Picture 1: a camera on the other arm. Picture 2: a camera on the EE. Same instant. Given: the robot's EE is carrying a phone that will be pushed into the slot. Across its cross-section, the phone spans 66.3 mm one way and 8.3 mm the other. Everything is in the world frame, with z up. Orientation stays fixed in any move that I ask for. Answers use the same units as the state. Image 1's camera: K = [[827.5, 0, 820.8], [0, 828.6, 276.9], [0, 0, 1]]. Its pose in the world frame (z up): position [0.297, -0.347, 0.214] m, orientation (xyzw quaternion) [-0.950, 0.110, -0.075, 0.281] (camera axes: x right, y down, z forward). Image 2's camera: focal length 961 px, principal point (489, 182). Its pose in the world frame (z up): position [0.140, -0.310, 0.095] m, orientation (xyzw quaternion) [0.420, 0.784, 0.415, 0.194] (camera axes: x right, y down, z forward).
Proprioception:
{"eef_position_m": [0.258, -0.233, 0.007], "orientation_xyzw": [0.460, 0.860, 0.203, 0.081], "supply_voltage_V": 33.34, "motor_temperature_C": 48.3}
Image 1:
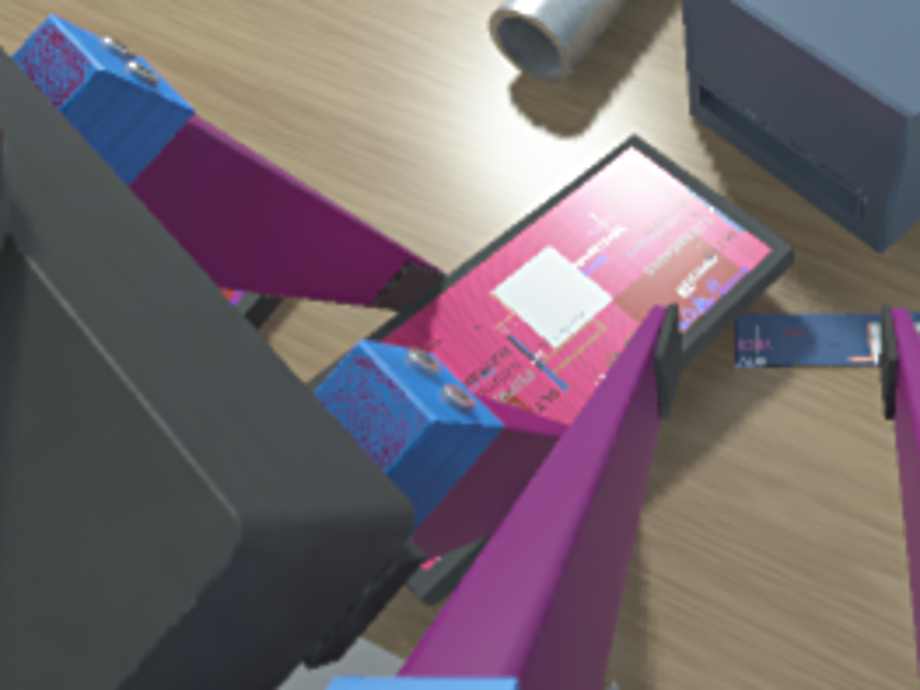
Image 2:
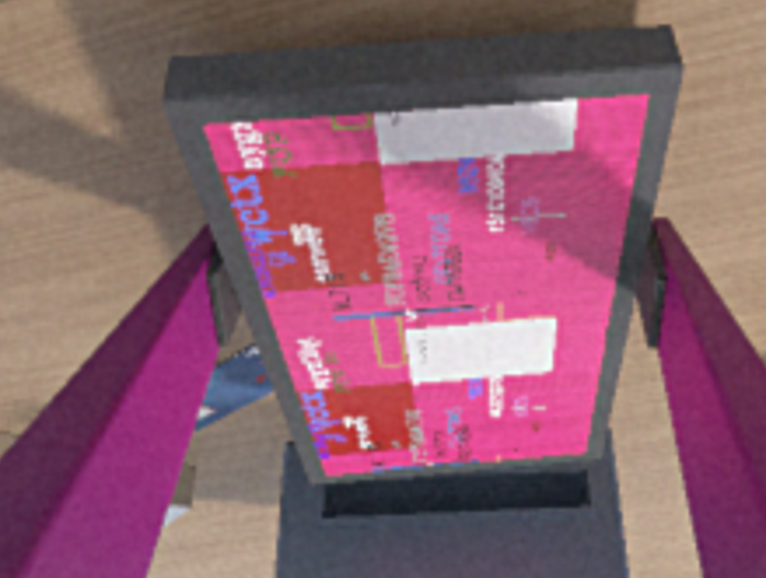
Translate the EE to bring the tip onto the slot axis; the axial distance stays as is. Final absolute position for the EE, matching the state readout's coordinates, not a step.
[0.258, -0.233, 0.007]
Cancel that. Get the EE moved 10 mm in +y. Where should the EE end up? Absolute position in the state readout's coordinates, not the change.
[0.258, -0.223, 0.007]
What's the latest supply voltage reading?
33.34 V
